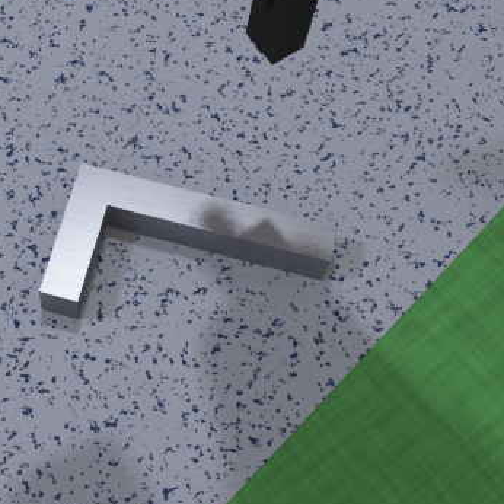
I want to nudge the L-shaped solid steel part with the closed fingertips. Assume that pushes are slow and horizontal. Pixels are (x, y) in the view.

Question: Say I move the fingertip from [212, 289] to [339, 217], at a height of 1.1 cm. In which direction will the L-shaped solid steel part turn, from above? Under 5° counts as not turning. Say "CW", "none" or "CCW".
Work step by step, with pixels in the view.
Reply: In the view, it goes mostly right.
The center of mass is at [164, 231].
The push's line passes below the center of mass.
Pushing right, below the center of mass, turns it counterclockwise.
Answer: CCW
